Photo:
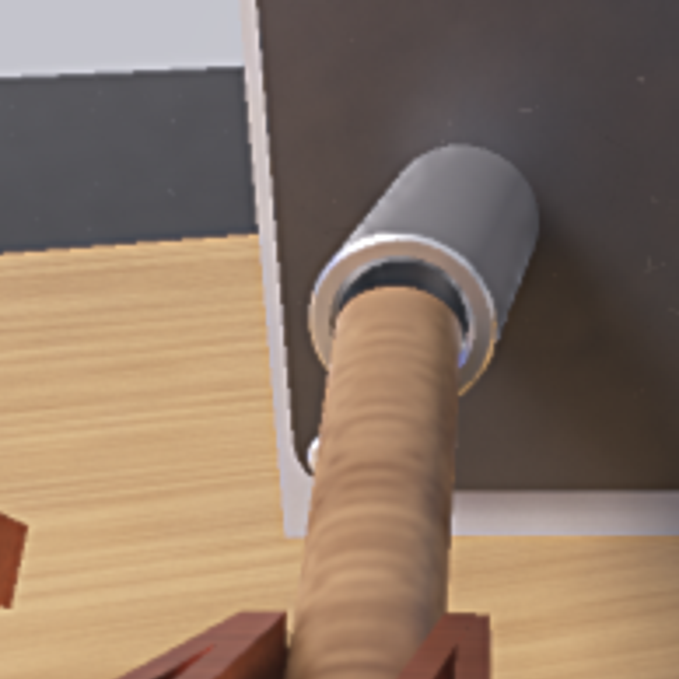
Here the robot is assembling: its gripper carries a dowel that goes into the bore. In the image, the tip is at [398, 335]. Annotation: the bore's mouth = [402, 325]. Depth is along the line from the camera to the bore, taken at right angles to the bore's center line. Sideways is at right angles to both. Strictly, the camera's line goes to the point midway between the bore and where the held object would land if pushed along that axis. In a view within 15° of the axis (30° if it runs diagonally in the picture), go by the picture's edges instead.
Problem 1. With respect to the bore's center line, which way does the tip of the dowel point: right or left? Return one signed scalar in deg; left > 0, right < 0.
15

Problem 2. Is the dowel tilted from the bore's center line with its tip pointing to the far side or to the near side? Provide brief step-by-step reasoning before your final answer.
Tip at [398, 335]
30 mm back along its center line: [376, 567]
If it were straight, that would be at [330, 454]
The difference has a component of 91.1 px to the far side
At about 11.15 px/mm, that's 91.1 / 11.15 = 8.2 mm
Its back end leans asin(8.2 / 30) = 16° that way, so its tip points to the near side
So: Near side

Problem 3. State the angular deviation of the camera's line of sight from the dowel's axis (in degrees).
40°

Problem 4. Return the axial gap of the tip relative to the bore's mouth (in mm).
3.6 mm

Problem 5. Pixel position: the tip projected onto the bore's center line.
[395, 336]

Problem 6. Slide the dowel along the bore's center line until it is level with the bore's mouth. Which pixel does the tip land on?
[405, 324]

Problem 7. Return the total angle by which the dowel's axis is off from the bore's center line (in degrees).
22°
